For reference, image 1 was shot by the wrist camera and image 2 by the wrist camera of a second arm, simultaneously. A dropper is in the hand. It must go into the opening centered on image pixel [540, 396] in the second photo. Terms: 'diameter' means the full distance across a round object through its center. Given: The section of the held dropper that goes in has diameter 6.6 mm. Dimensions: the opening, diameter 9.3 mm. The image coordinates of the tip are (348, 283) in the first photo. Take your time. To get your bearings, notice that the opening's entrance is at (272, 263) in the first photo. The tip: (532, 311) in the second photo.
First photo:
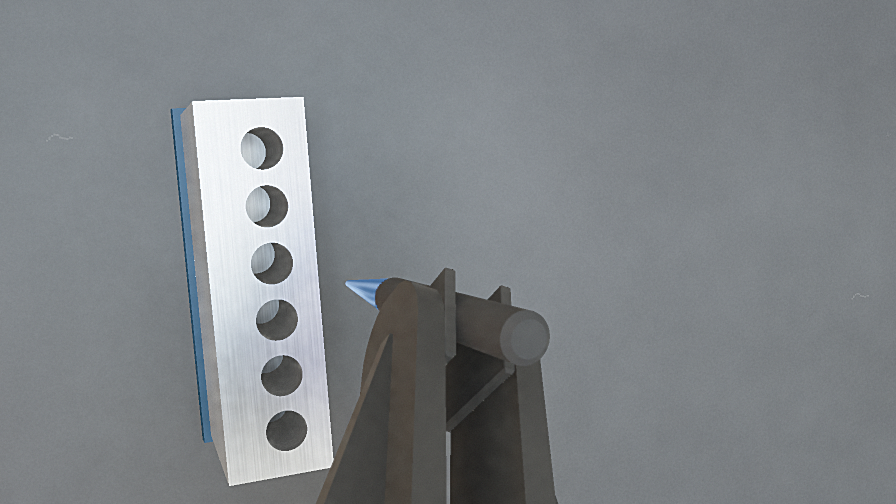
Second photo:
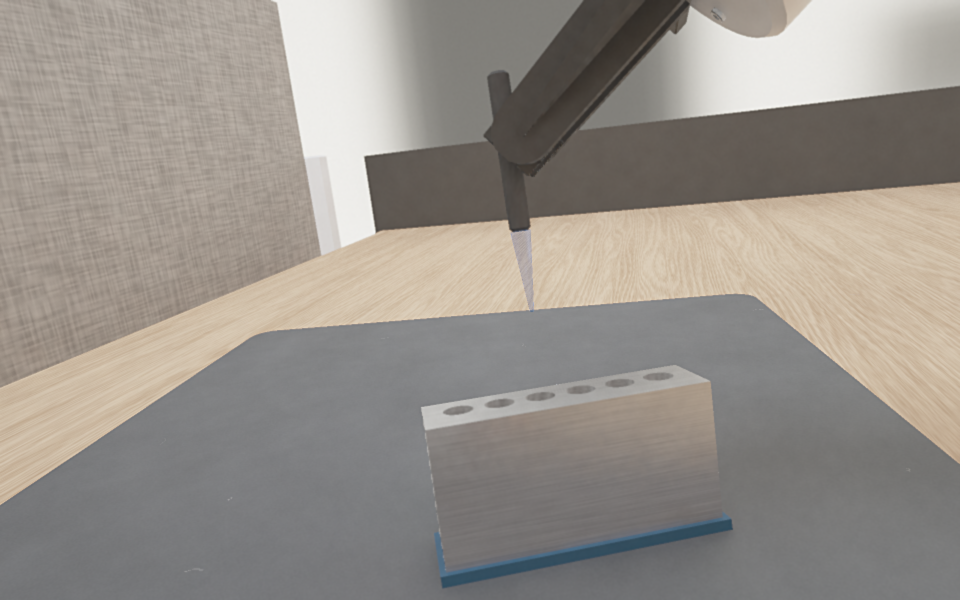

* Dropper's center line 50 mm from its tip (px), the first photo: (447, 313)
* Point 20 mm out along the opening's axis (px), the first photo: (287, 272)
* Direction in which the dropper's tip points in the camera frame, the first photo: [-0.39, -0.06, 0.92]
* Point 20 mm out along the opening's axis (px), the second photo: (532, 332)
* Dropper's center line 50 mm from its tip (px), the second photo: (509, 154)
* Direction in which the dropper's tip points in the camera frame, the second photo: [0.15, 0.99, 0.07]
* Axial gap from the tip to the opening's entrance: 24.5 mm
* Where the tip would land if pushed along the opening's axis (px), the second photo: (541, 386)
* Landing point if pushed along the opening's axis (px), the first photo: (322, 271)

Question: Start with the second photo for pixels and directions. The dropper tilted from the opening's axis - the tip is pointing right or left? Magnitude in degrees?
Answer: Right, 1.2°

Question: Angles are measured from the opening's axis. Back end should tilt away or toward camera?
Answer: toward

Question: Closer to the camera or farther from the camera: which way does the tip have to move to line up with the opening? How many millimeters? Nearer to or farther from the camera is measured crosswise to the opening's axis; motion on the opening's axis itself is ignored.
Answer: Closer, 11.5 mm

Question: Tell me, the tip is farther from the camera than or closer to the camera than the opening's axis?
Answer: Farther
